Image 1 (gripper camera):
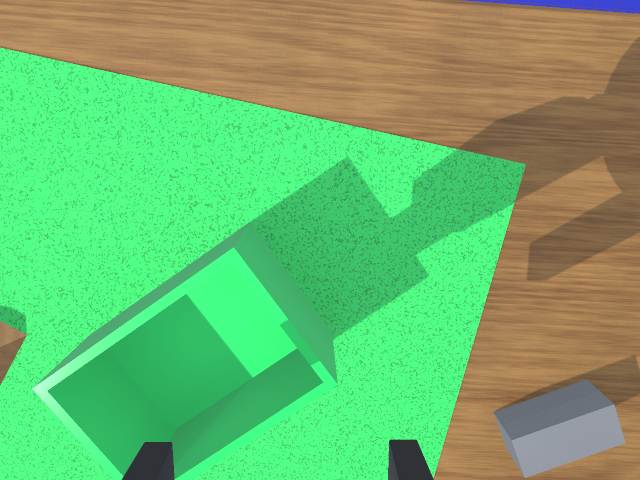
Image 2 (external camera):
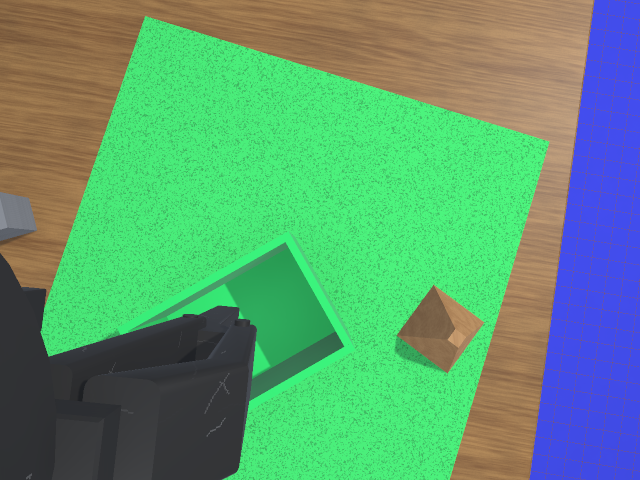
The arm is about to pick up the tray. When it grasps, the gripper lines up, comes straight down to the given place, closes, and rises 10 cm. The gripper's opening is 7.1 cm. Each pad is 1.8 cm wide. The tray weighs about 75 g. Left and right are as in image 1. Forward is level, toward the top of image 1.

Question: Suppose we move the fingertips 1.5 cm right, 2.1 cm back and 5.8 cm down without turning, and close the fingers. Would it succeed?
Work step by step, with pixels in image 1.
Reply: Open fingertips: [242, 426] and [401, 424]
Their height above the table: 2.9 cm
Way in: a finger hits the tray at [234, 451].
Answer: No

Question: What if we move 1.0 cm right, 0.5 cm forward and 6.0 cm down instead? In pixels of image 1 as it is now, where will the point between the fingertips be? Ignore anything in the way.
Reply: [311, 368]

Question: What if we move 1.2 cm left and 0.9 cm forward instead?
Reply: [244, 441]

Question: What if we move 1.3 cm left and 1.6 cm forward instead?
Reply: [239, 422]

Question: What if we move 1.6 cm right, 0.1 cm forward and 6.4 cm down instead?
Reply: [324, 373]

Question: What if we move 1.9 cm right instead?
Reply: [338, 464]

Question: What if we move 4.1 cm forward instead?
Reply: [279, 349]
